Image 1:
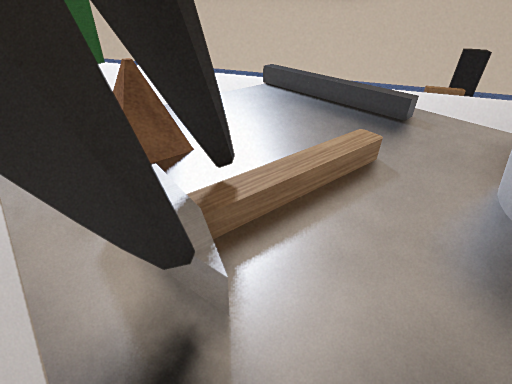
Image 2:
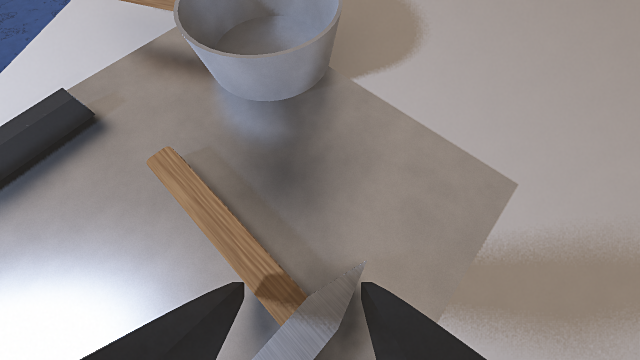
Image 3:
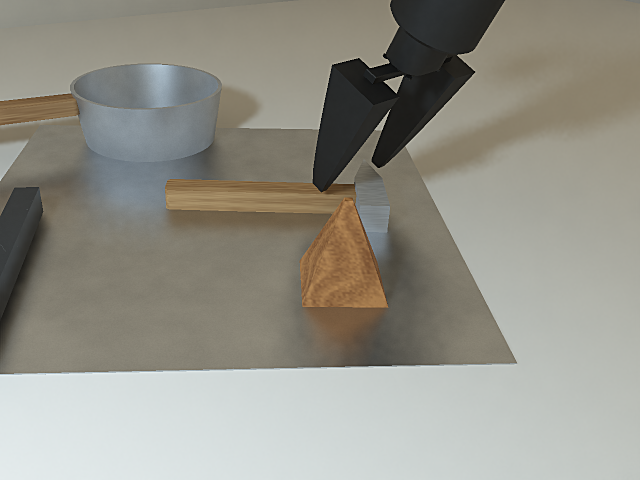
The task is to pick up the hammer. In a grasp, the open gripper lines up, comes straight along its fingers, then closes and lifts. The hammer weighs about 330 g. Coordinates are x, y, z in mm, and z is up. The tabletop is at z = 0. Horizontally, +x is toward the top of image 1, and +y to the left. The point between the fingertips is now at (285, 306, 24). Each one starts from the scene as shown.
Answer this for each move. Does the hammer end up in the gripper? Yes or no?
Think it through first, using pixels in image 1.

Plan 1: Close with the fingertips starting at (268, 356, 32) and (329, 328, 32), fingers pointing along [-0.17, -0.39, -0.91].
Open fingertips: (74, 210) and (179, 144)
Their height above the table: 32 mm
Way in: clear.
Between the pads: nothing. They close 7 mm short of it.
Answer: No

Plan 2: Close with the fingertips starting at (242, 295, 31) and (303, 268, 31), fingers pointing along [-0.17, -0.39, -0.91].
Open fingertips: (222, 265) and (289, 170)
Their height above the table: 31 mm
Way in: clear.
Between the pads: nothing. They close 8 mm short of it.
Answer: No
